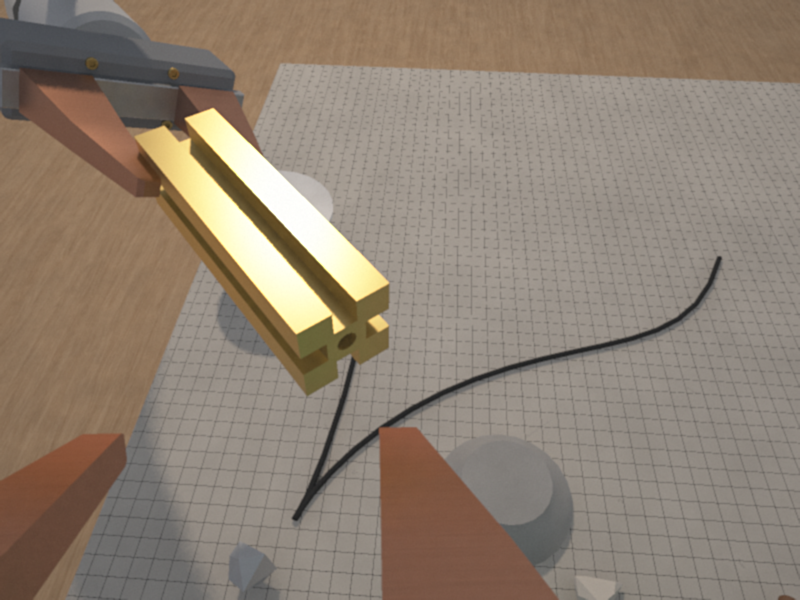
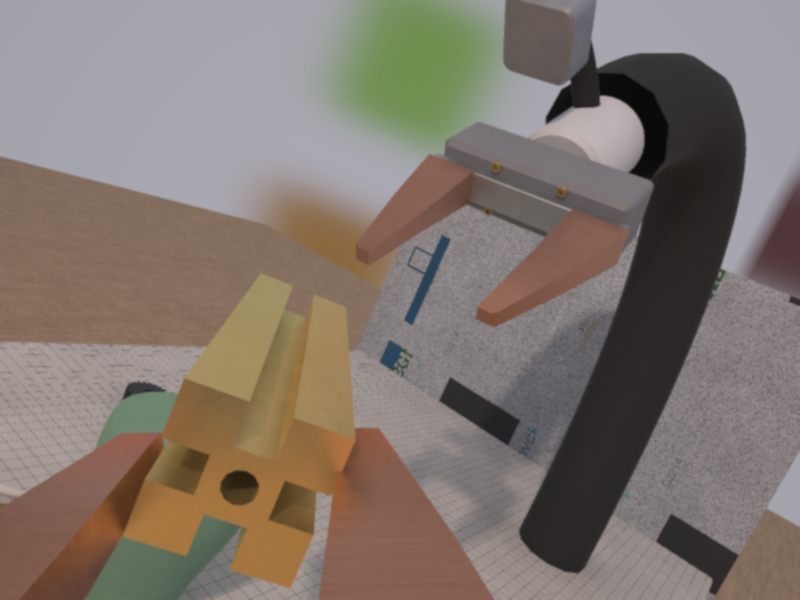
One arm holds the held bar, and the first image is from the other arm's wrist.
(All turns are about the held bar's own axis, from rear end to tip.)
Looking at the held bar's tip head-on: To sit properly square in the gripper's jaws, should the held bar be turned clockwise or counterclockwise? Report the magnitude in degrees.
Clockwise, 24°
